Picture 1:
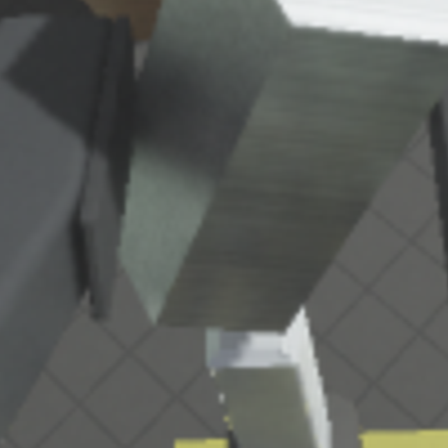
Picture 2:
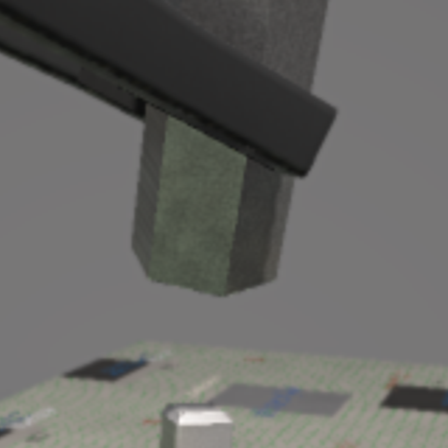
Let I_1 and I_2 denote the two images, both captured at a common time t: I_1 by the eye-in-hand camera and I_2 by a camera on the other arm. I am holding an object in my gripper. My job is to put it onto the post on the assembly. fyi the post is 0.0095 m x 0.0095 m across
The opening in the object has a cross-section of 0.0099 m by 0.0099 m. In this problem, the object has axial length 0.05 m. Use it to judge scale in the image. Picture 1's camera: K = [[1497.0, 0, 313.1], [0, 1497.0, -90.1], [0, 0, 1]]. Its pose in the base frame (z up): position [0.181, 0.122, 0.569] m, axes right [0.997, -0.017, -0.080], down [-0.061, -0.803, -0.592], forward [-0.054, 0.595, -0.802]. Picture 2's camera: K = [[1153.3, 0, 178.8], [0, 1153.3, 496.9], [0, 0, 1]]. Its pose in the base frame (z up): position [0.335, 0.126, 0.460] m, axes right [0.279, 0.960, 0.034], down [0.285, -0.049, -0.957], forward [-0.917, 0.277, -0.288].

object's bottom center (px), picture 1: (221,224)
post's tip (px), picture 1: (250,316)
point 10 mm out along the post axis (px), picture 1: (239,278)
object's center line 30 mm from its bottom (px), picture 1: (302,57)
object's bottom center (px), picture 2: (202,264)
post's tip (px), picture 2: (197,407)
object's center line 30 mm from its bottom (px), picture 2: (232,63)
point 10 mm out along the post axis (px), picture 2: (199,344)
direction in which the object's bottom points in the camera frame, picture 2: [-0.13, 0.81, 0.57]
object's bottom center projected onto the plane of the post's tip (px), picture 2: (196,407)
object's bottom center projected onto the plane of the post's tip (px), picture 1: (249,316)
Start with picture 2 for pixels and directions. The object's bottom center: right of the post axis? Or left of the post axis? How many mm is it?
0.0 mm
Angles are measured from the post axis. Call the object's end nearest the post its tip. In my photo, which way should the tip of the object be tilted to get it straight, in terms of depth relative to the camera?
Toward the camera
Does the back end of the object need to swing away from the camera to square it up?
Yes
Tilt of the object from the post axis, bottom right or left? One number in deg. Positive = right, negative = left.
-6
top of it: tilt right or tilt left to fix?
left
